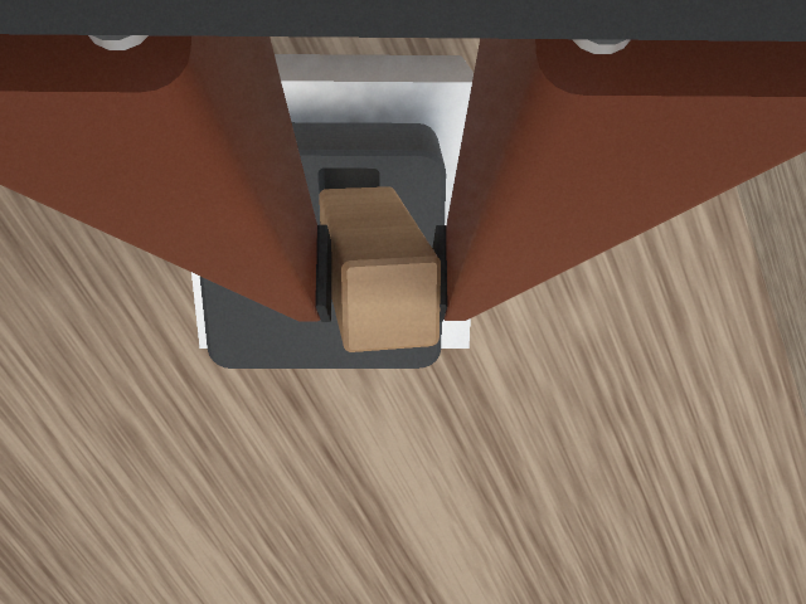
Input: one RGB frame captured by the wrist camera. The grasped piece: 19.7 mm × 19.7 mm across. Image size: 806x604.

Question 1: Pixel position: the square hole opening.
(349, 198)
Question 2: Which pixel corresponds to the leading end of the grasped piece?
(357, 223)
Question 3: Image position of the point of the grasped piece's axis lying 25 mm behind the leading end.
(370, 255)
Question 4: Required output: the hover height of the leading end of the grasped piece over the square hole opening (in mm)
53
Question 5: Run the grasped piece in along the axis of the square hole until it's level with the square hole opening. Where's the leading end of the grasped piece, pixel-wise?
(364, 172)
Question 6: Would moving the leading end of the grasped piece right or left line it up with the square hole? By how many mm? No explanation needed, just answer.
3 mm left
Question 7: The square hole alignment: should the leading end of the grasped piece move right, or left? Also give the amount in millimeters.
3 mm left
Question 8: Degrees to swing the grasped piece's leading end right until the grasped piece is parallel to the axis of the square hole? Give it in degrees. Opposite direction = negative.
+9.1
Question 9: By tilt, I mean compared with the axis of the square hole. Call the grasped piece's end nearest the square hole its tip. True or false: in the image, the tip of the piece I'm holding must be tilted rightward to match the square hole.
True
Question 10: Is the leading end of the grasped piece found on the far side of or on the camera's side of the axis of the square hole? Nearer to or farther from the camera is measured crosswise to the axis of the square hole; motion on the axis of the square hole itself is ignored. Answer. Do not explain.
Camera's side
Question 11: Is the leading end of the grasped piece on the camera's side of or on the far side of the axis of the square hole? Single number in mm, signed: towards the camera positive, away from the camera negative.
+9
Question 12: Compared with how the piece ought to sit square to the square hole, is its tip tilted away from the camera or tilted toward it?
Away from the camera
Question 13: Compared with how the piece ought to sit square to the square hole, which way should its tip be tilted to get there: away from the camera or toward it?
Toward it
